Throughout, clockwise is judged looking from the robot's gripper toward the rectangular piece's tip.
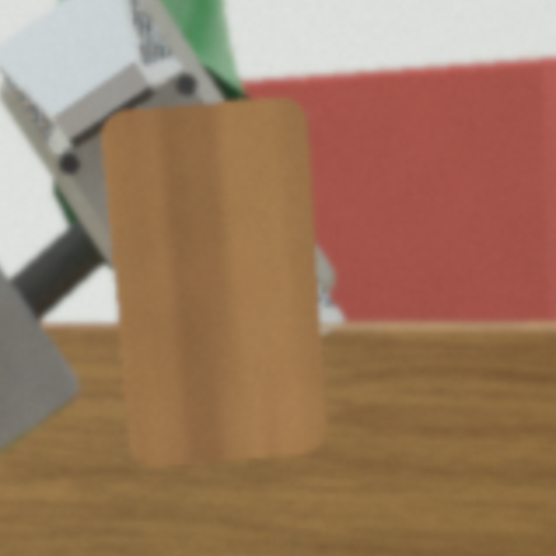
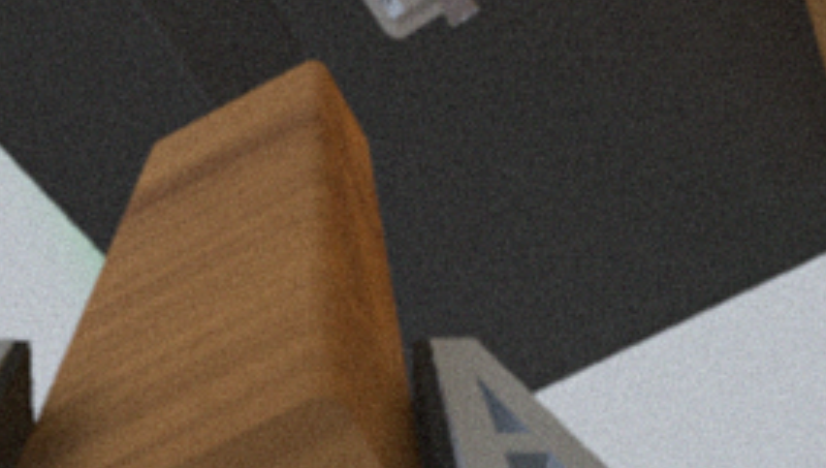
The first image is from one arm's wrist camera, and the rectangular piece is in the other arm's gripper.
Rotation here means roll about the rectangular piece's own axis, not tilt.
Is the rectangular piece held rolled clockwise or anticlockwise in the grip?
anticlockwise
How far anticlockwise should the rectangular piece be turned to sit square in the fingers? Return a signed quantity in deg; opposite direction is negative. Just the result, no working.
-29
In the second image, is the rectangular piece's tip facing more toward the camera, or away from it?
away
